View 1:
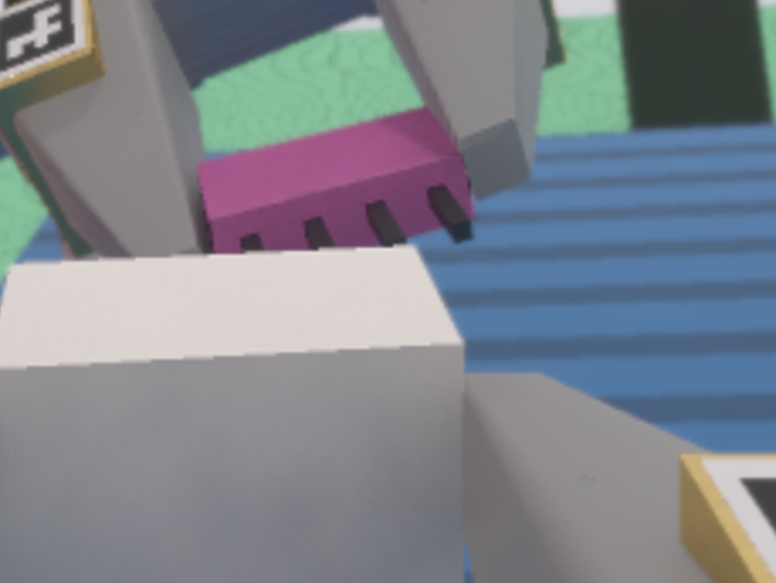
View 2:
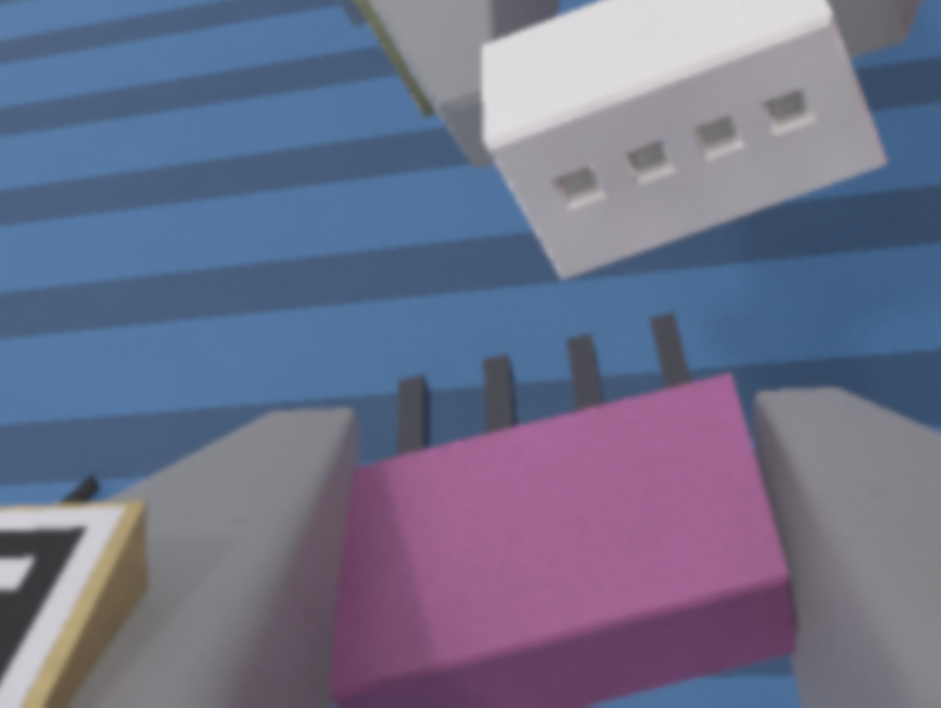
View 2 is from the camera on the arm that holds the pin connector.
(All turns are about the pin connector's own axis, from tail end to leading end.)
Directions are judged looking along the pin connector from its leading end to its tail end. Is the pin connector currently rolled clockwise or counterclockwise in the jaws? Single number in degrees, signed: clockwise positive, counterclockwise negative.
10
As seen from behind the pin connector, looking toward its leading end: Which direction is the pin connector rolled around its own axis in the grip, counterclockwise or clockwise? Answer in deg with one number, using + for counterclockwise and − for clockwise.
10
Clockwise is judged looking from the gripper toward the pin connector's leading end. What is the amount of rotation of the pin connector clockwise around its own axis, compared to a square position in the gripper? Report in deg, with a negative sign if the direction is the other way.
-10
